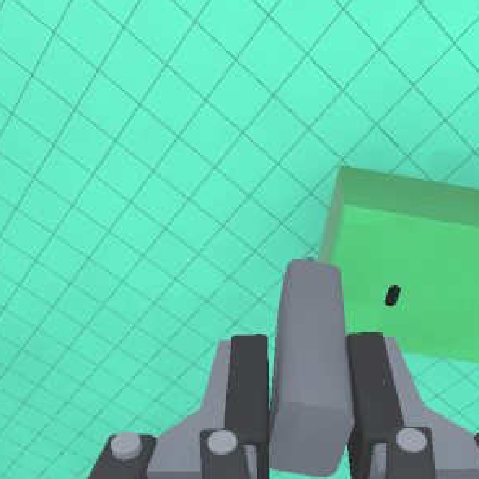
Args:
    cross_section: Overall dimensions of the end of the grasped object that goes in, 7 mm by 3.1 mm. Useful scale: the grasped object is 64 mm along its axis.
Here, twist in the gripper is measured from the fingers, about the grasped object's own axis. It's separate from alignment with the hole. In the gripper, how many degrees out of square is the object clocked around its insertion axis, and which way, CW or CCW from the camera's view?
11° CW
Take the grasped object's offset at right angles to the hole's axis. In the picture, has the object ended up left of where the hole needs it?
Yes
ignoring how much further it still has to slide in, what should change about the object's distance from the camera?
make it farther
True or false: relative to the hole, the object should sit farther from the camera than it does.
True
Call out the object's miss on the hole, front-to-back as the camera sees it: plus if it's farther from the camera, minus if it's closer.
-18.3 mm
